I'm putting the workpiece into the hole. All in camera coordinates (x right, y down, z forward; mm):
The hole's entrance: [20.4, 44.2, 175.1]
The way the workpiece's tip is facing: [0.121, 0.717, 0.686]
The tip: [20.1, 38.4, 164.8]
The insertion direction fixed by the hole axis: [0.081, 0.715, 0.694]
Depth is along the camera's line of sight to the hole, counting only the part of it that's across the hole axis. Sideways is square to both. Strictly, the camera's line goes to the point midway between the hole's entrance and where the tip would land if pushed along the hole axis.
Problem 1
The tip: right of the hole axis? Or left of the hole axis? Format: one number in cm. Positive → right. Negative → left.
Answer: +0.09
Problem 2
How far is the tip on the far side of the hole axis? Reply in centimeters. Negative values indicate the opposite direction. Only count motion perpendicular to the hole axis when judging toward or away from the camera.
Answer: -0.32
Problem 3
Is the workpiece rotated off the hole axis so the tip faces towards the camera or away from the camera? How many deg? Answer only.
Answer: Towards, 0.2°
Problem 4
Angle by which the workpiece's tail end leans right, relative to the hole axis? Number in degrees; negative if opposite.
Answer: -2.4
